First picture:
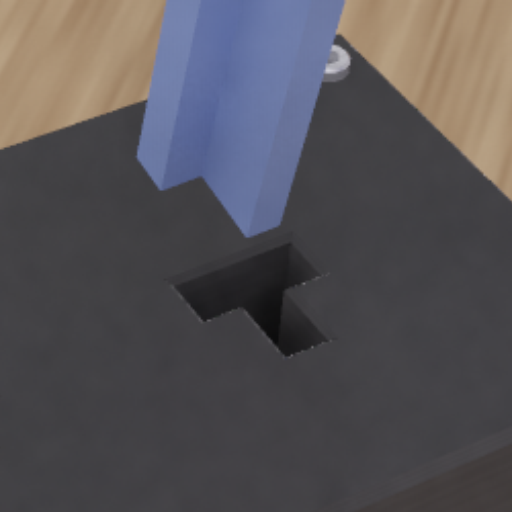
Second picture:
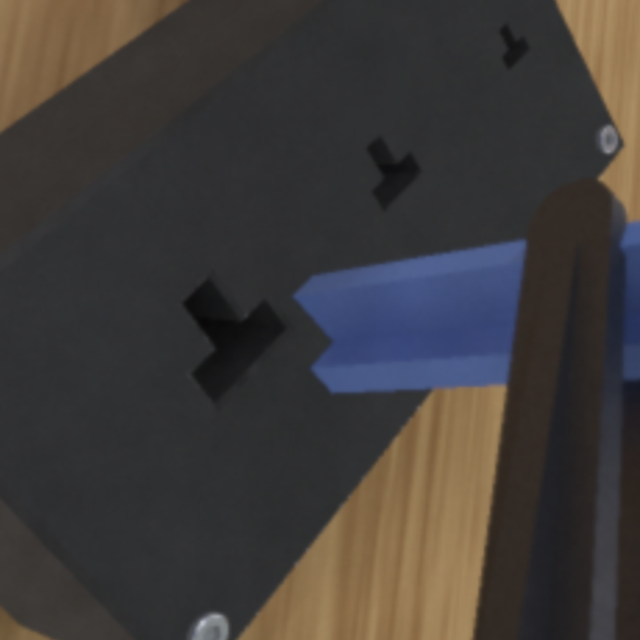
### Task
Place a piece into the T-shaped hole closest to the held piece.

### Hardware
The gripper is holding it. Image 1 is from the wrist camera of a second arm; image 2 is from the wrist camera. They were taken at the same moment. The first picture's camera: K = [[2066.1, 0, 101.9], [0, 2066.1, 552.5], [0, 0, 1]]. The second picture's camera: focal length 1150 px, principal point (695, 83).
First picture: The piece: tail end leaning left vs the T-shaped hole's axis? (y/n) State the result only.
No
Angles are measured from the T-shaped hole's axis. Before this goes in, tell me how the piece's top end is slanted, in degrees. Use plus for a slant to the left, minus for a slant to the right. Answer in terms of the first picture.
-7°
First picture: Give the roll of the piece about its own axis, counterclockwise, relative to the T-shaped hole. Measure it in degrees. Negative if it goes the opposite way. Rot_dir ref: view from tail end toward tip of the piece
1
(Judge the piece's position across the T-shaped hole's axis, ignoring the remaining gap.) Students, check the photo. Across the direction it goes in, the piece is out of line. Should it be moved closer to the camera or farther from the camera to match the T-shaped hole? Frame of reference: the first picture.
Farther
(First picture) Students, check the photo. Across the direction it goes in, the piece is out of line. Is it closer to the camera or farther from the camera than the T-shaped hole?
Closer
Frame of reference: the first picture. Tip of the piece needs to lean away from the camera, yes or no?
No
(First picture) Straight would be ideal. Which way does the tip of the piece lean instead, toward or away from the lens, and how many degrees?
Away from the lens, 9°
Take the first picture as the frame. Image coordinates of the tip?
(228, 183)
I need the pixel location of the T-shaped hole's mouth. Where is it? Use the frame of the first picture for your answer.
(269, 300)
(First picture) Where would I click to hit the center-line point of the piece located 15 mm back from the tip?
(257, 66)
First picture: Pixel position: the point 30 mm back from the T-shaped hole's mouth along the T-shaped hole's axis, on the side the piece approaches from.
(296, 40)
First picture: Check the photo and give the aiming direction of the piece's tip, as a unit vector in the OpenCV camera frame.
[-0.11, 0.50, 0.86]
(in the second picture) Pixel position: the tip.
(334, 321)
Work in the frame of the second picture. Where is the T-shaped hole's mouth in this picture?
(227, 328)
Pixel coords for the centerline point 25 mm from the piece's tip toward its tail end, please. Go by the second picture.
(457, 306)
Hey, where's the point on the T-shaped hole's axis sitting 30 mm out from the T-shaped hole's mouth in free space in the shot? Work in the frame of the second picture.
(386, 347)
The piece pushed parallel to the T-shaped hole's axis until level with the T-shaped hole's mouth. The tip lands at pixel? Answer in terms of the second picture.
(260, 313)
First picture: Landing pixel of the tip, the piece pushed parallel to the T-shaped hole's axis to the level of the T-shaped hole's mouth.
(218, 304)
